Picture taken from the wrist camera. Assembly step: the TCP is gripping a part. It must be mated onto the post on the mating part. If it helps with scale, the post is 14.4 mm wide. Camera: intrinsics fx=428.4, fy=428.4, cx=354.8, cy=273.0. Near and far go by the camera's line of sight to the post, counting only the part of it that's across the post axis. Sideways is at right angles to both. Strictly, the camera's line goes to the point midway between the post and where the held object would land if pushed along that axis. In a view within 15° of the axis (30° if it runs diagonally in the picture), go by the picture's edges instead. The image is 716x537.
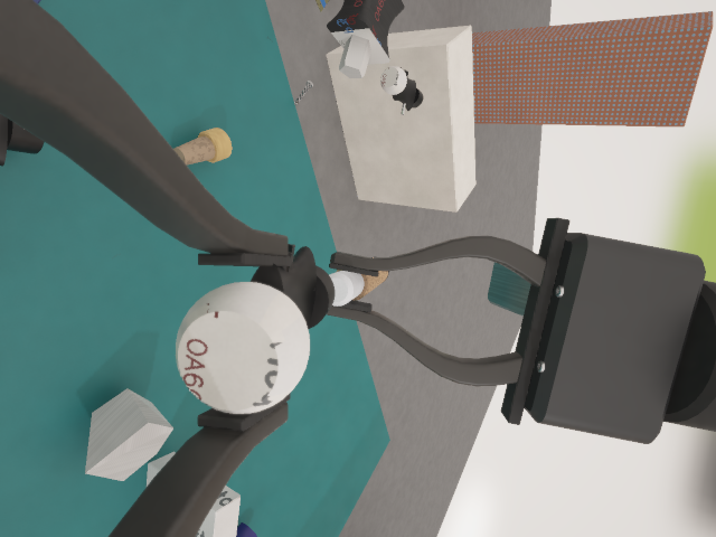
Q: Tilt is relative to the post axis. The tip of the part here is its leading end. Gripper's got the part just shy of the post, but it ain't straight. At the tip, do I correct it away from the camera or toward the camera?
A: Toward
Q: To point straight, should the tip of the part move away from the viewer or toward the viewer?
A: toward
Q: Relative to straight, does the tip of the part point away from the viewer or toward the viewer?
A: away
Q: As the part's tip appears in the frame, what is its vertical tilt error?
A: Tip tilted up
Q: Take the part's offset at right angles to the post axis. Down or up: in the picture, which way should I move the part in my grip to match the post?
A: down
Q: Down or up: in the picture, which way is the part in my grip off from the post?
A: up
